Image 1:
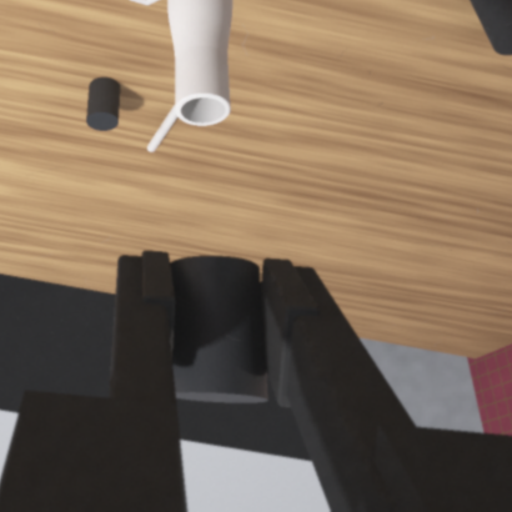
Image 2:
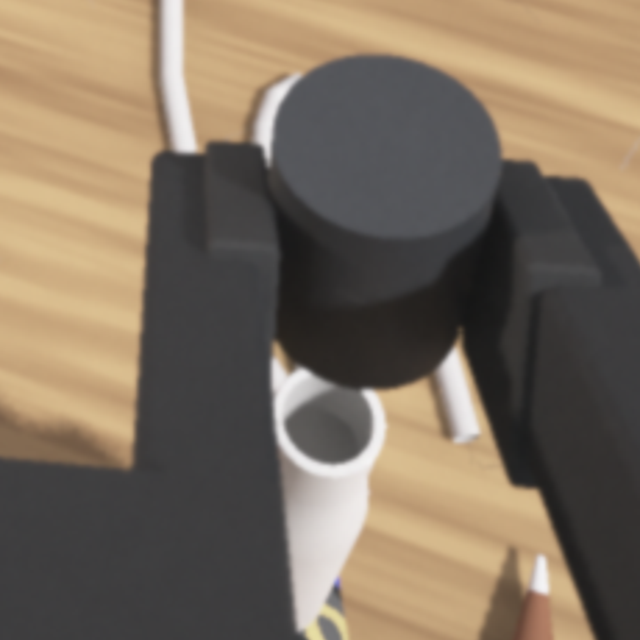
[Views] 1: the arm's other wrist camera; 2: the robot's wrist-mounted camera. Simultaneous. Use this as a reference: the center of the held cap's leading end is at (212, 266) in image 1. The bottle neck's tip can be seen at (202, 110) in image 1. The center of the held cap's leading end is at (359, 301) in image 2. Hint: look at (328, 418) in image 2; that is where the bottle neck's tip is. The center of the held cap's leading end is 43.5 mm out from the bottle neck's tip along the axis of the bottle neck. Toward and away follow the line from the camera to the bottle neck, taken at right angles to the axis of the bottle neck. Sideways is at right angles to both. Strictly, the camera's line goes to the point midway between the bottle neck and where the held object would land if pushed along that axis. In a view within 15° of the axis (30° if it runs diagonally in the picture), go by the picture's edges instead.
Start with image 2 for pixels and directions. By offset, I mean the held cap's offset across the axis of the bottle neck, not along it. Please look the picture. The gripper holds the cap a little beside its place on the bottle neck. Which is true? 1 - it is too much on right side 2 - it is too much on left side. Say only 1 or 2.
2
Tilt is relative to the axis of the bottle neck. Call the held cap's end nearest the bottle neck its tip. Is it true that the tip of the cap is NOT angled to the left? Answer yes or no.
yes
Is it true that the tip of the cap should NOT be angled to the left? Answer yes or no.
no
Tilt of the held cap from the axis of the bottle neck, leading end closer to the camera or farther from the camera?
closer
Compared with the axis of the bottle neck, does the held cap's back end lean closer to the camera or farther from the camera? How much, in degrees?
9° farther
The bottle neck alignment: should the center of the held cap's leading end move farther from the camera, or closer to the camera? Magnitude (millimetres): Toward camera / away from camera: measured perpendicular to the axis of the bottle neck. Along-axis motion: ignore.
1 mm farther
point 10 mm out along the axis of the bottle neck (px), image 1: (203, 143)
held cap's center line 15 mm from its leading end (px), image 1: (215, 335)
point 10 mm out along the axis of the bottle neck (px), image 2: (336, 394)
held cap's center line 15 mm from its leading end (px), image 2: (372, 219)
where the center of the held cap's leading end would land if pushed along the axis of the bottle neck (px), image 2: (318, 424)
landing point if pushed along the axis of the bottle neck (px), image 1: (207, 109)
